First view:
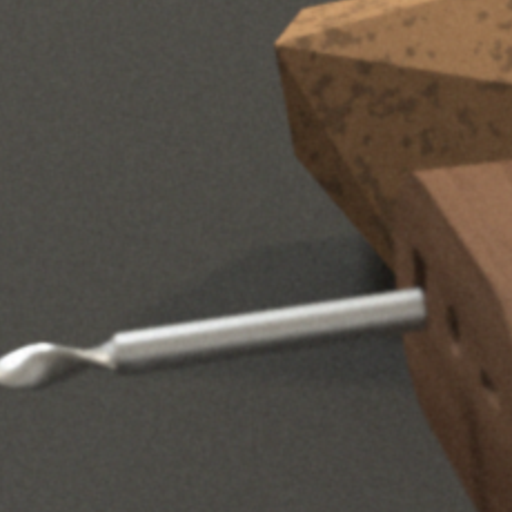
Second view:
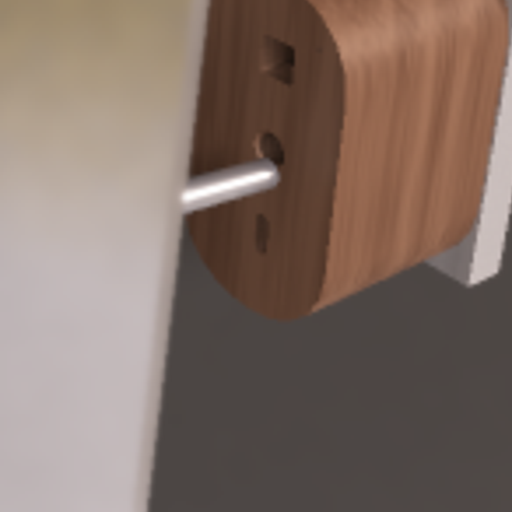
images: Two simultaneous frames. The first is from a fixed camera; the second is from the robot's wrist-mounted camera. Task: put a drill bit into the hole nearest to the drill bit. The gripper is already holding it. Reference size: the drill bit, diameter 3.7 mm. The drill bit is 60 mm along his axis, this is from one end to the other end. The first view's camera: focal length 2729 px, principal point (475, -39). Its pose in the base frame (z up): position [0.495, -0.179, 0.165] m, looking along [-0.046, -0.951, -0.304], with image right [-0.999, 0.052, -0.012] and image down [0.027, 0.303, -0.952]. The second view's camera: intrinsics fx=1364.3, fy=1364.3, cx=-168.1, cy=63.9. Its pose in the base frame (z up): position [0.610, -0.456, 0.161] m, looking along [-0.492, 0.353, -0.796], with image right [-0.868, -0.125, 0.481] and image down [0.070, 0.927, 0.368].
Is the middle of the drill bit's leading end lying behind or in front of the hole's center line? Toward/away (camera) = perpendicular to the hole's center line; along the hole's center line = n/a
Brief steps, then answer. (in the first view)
The first view: leading end at (425, 309), hole at (453, 331)
The second view: leading end at (269, 172), hole at (269, 150)
Let g be the gap along the axis, d the offset away from the first view's camera, and s the offset downward in the first view
s ≈ -2.2 mm
In the first view it looks 2.1 mm out along the axis: 0.97 g + 0.23 d = 2.1
In the second view it looks 2.4 mm across the axis (down is positive): -0.97 d - 0.25 s = 2.4
Solving: g = 2.6 mm, d = -1.9 mm
=> In front

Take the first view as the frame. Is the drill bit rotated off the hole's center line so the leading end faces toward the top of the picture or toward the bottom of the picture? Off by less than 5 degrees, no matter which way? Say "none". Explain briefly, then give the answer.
Leading end at (425, 309)
30 mm back along its center line: (79, 361)
If it were straight, that would be at (80, 353)
The difference has a component of 8.0 px toward the bottom of the picture
At about 11.93 px/mm, that's 8.0 / 11.93 = 0.7 mm
Its back end leans asin(0.7 / 30) = 1° that way, so its leading end points toward the top of the picture
=> none

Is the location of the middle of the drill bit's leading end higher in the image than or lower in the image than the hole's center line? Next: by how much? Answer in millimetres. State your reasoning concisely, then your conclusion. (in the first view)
Leading end at (425, 309), hole at (453, 331)
Gap along the axis ≈ 2.6 mm
Pushed straight in, it lands at (455, 305)
Its miss has a component of 25.4 px toward the top of the picture
Scale that way ≈ 11.54 px/mm
Offset = 25.4 / 11.54 = 2.2 mm
=> Higher, 2.2 mm

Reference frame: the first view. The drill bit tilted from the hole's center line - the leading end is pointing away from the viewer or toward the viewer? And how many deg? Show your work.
If it were straight, the drill bit would be seen about 77° from end-on
It's seen about 82° from end-on
Its back end leans 82 - 77 = 5° away from the viewer, so its leading end points toward the viewer
=> Toward, 5 degrees

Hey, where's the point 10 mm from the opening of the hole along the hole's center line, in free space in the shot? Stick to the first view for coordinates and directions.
(341, 345)

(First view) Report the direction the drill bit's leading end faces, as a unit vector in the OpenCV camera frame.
[0.98, -0.13, 0.17]

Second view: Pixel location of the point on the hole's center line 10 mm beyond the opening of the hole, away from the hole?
(204, 175)

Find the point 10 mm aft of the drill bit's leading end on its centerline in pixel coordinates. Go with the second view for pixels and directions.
(200, 191)

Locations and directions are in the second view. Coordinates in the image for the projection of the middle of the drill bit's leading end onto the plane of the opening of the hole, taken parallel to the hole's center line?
(286, 165)
